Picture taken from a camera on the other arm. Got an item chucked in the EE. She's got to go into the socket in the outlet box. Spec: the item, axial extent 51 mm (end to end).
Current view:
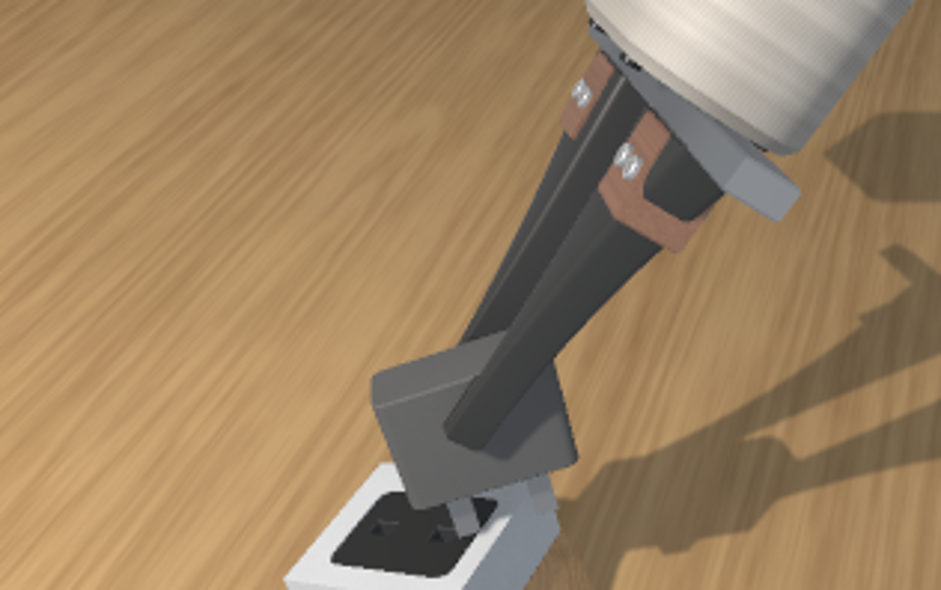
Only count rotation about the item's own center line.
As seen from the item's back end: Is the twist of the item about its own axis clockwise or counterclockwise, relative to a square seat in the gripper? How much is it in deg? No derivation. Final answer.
1 degree counterclockwise
